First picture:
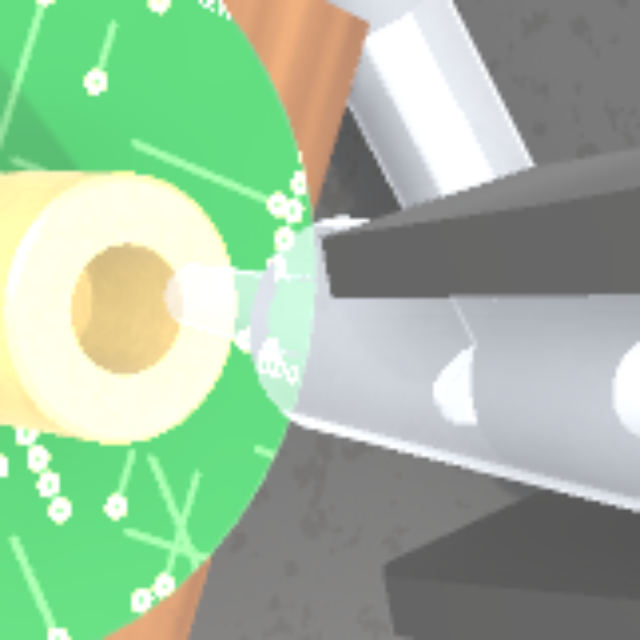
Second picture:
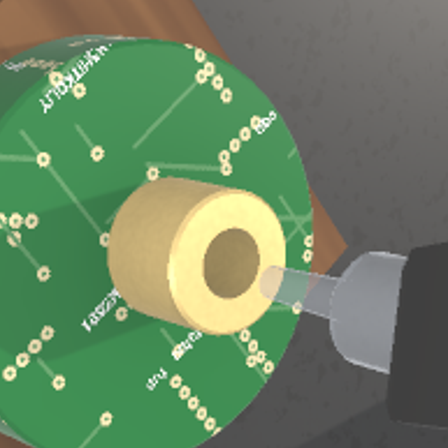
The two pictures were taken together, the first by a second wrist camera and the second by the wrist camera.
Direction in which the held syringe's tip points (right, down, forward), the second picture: [-0.74, -0.21, 0.64]
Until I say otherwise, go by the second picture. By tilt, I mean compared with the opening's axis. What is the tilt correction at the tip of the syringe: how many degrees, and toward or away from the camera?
4° away from the camera
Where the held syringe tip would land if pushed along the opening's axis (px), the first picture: (110, 287)
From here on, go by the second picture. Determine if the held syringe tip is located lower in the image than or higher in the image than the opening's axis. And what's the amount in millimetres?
Lower, 0.8 mm
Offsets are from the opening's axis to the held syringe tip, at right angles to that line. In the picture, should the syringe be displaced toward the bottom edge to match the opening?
No
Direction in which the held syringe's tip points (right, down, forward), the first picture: [-0.58, -0.14, 0.80]
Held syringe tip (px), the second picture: (271, 281)
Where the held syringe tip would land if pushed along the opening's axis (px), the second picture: (218, 268)
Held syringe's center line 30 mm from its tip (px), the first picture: (584, 373)
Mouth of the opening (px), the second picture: (231, 263)
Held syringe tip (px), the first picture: (190, 294)
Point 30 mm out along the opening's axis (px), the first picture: (480, 344)
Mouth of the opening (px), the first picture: (127, 309)
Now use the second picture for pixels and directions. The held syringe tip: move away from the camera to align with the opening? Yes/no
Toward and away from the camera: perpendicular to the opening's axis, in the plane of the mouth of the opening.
Yes
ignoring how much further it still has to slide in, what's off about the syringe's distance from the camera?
it's too close
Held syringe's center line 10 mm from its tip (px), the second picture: (348, 302)
